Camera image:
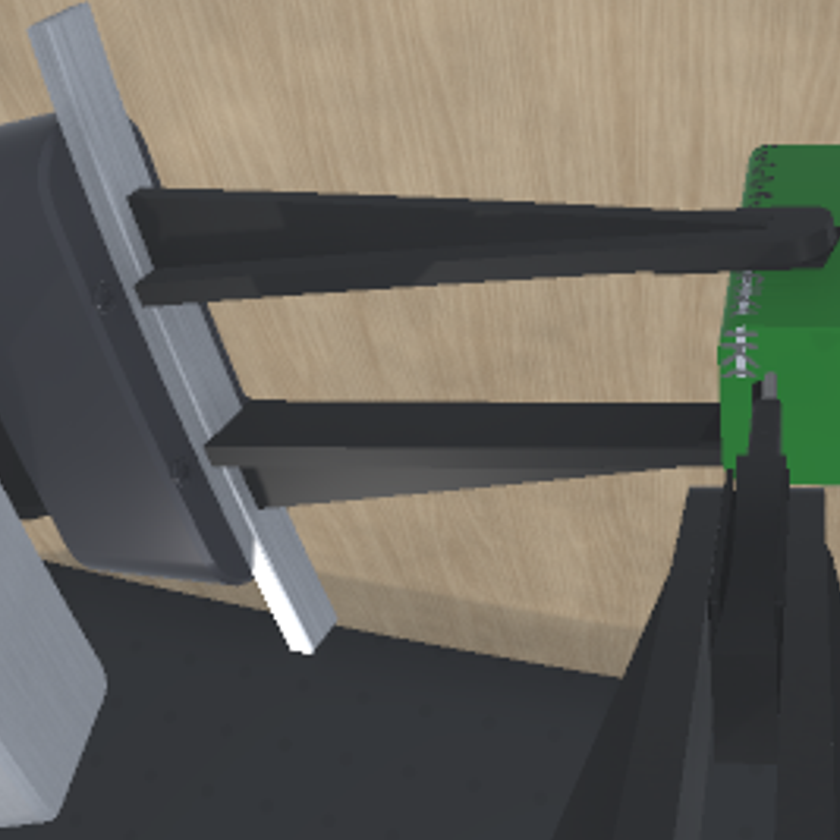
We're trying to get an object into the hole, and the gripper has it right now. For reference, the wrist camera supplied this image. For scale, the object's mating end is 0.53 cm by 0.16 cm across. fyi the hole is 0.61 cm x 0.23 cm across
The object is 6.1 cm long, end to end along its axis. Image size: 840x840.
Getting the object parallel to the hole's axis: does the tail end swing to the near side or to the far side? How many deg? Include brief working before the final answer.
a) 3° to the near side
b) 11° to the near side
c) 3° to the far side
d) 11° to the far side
If it were straight, the object would be seen about 34° from end-on
It's seen about 23° from end-on
Its tail end leans 34 - 23 = 11° to the near side, so its tip points to the far side
Answer: d
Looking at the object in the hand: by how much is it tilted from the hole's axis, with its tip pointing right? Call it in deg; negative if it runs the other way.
0
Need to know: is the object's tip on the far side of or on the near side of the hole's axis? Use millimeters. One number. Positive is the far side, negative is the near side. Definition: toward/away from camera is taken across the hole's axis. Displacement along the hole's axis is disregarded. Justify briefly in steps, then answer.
Tip at [771, 392], hole at [761, 401]
Gap along the axis ≈ 3.3 mm
Pushed straight in, it lands at [772, 376]
Its miss has a component of 26.0 px to the near side
Scale that way ≈ 7.03 px/mm
Offset = 26.0 / 7.03 = 3.7 mm
Answer: -3.7
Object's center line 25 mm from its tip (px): [762, 491]
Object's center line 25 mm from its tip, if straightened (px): [758, 529]
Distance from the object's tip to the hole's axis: 3.8 mm
